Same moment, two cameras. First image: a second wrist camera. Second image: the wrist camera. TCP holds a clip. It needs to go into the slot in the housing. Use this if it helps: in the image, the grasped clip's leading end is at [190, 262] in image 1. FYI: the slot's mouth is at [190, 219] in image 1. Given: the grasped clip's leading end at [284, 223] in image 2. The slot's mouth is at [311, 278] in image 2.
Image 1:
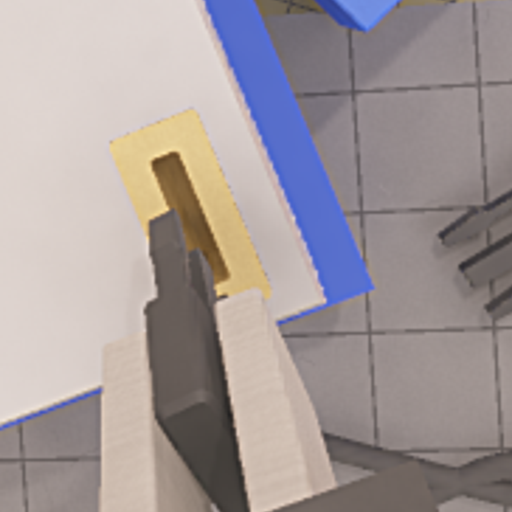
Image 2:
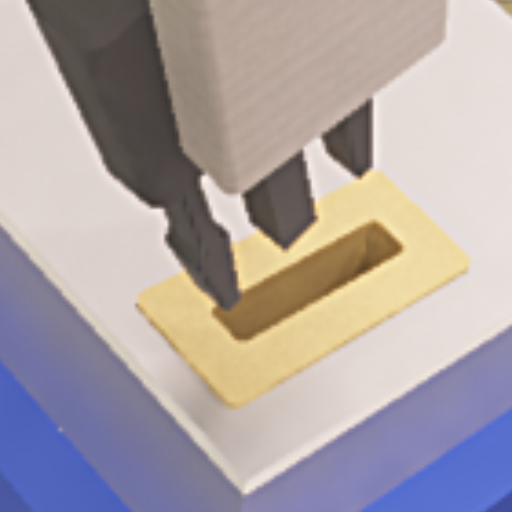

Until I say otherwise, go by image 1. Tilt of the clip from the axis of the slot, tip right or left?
left
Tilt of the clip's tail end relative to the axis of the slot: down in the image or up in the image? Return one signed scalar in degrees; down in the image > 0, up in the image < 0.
20
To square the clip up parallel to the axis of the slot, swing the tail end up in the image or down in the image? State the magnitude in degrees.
up, 20°
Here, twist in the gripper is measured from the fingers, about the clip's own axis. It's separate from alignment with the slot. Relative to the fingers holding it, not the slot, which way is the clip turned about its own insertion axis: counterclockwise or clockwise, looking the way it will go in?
Counterclockwise
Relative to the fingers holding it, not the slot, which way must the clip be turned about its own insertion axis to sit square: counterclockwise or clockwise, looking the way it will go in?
Clockwise
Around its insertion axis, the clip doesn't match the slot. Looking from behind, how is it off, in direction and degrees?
Counter-clockwise by 5°
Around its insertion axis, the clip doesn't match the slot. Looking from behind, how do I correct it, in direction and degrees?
Clockwise by 5°
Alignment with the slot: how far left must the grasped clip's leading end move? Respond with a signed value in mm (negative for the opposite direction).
0.5
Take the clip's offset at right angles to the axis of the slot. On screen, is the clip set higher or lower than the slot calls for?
lower
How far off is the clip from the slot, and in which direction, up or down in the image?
5.1 mm down
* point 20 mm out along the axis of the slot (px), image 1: [186, 248]
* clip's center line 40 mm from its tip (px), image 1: [223, 438]
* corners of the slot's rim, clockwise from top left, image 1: [148, 160], [177, 149], [231, 278], [202, 290]
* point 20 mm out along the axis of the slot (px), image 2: [345, 146]
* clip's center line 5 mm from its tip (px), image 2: [277, 198]
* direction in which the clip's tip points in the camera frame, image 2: [0.10, 0.24, 0.97]
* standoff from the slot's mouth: 10.3 mm
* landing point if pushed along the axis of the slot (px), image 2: [269, 288]
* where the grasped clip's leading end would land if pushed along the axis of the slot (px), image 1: [192, 247]
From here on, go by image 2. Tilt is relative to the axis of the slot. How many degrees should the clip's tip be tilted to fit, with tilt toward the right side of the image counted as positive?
-13°
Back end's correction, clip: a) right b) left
a
